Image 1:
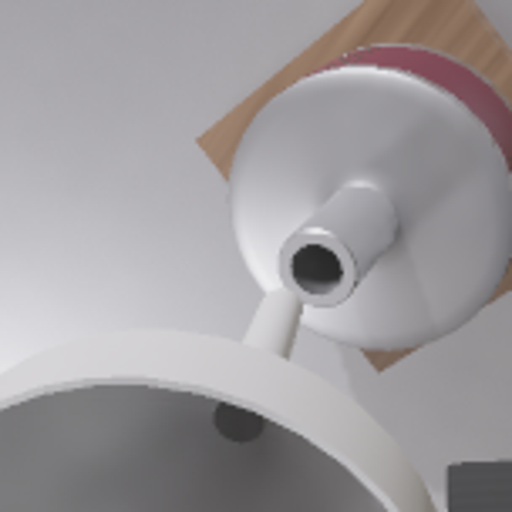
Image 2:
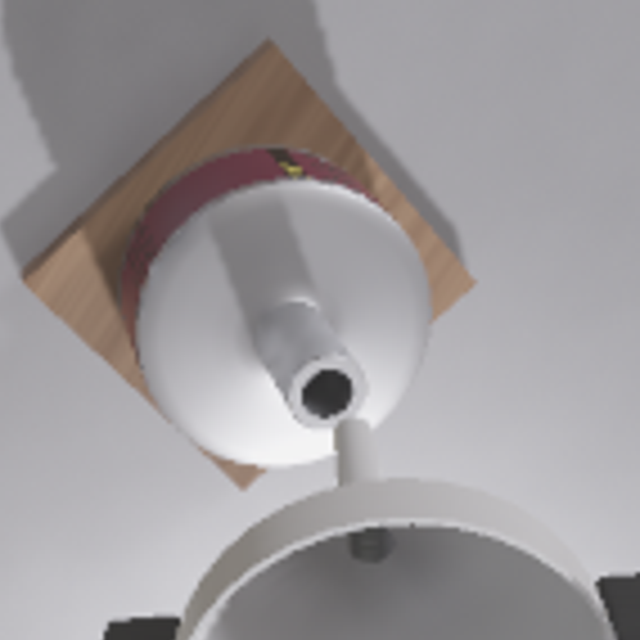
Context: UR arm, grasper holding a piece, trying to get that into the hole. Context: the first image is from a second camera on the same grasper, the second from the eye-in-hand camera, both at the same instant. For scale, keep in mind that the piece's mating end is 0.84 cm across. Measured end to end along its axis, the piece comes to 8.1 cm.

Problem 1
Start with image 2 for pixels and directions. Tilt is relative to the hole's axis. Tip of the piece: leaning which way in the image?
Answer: Right
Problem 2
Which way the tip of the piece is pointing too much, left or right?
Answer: It points too much to the right.
